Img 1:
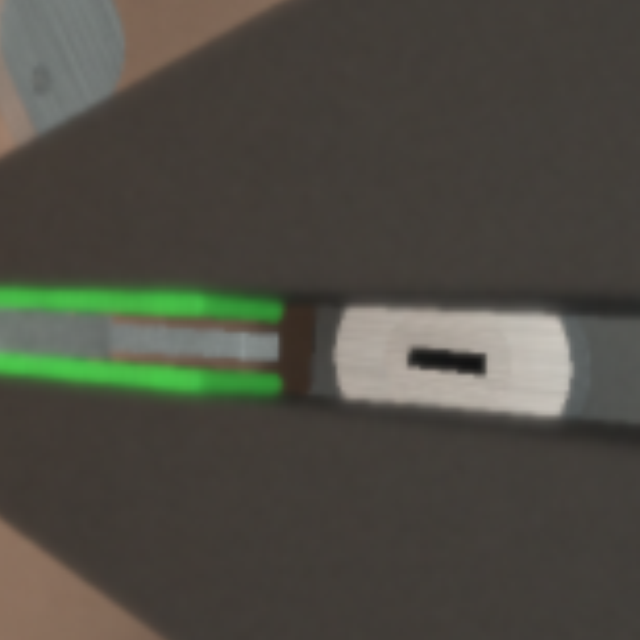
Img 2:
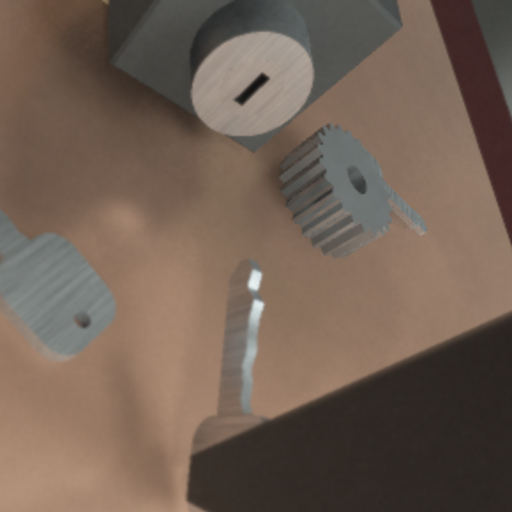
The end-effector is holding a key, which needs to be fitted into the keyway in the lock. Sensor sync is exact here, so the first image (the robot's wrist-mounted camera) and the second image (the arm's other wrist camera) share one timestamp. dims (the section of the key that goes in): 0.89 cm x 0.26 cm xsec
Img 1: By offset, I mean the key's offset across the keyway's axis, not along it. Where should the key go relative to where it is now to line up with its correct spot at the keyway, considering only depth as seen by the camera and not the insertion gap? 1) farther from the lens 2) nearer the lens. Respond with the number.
2

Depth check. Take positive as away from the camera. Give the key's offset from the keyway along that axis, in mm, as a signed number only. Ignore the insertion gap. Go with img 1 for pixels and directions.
+5.2

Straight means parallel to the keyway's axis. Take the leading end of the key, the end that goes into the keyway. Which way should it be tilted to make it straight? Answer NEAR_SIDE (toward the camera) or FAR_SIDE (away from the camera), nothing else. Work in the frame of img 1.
FAR_SIDE
